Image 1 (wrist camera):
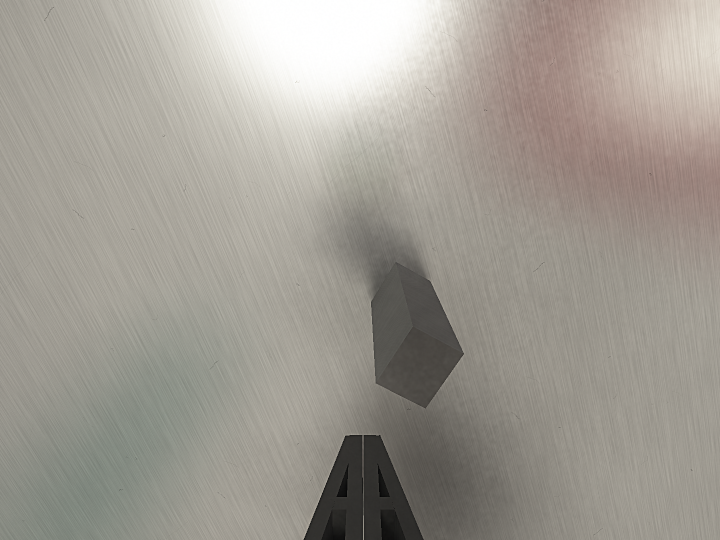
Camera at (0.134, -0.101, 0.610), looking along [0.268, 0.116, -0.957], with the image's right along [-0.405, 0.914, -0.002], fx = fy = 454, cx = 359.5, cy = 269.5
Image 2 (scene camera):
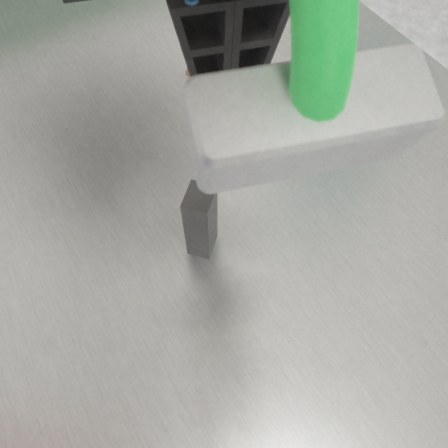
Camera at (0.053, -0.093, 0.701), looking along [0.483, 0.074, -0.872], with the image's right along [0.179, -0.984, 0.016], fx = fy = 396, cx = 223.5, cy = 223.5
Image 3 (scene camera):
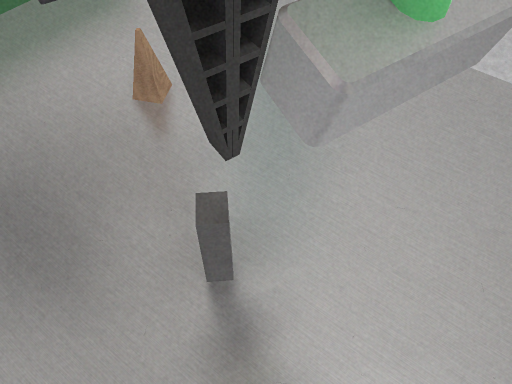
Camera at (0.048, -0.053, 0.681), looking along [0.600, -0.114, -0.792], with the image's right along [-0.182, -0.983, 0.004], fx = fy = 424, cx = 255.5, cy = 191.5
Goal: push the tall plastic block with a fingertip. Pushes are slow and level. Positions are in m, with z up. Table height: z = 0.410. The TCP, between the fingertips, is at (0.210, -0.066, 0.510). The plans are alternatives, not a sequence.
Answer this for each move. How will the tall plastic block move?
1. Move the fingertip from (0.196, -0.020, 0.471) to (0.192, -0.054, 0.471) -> It starts to tip over.
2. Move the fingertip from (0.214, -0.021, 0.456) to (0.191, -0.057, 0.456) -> It starts to tip over.
